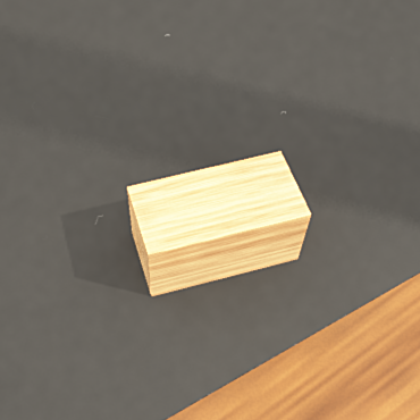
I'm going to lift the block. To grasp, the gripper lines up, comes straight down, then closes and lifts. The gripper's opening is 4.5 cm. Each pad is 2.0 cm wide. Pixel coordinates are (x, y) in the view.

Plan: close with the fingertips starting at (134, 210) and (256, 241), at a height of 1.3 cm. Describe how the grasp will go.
A finger hits the block on the way in.
